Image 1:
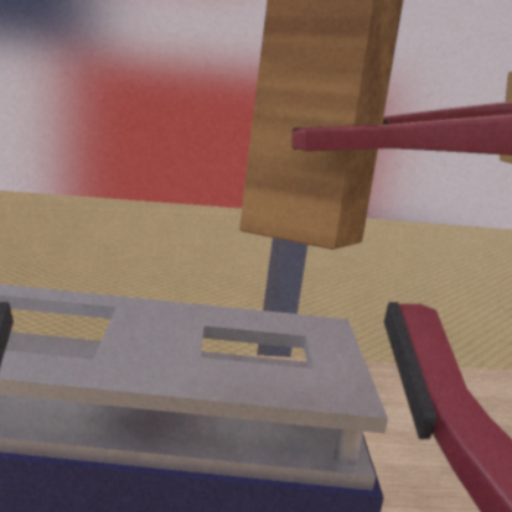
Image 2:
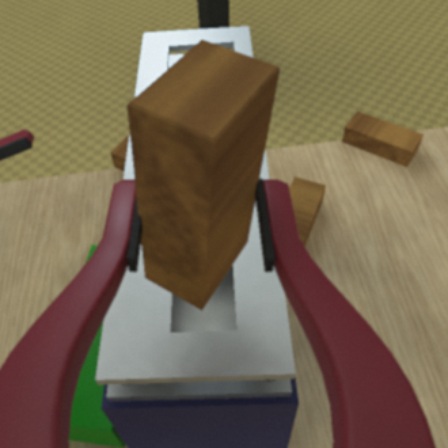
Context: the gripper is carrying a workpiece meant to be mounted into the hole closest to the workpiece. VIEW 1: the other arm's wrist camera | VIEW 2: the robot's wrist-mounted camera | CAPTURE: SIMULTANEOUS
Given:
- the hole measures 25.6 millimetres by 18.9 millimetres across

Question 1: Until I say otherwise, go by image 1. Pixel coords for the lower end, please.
x=300, y=237
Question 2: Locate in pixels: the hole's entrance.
x=255, y=346
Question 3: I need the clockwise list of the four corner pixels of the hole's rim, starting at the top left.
x=203, y=325, x=305, y=335, x=313, y=368, x=200, y=357
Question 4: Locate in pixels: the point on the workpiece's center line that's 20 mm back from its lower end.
x=314, y=146
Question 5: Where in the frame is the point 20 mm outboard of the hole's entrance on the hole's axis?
x=266, y=266
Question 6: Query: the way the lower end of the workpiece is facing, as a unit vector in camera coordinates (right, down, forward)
[-0.10, 0.95, 0.28]
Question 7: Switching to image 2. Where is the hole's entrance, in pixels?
x=203, y=291
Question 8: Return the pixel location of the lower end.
x=198, y=260
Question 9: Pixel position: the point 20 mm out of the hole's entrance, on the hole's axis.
x=198, y=254
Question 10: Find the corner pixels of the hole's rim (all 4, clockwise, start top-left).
x=173, y=257, x=232, y=254, x=236, y=330, x=170, y=332
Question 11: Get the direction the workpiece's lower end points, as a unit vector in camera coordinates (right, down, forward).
[-0.03, 0.65, 0.76]
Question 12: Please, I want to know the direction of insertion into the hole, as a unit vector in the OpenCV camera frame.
[0.07, 0.66, 0.75]
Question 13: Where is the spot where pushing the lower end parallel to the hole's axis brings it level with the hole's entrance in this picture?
x=204, y=312
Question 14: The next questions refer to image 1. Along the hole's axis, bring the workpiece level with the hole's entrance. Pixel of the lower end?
x=284, y=348
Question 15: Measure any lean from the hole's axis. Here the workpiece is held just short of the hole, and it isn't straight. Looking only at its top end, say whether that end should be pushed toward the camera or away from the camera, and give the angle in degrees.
Toward the camera, 5.9°
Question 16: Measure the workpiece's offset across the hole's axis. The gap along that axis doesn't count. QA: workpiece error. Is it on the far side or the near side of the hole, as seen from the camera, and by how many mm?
Far side, 1.1 mm
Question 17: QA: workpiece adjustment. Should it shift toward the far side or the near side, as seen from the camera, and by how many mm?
Near side, 1.1 mm
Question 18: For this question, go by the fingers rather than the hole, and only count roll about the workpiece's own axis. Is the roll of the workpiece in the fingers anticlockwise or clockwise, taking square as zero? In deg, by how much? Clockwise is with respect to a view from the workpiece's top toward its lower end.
31.2° clockwise
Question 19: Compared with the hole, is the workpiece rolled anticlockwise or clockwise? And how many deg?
31.5° clockwise
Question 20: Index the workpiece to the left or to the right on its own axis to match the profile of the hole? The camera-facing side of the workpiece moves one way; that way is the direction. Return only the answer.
Right
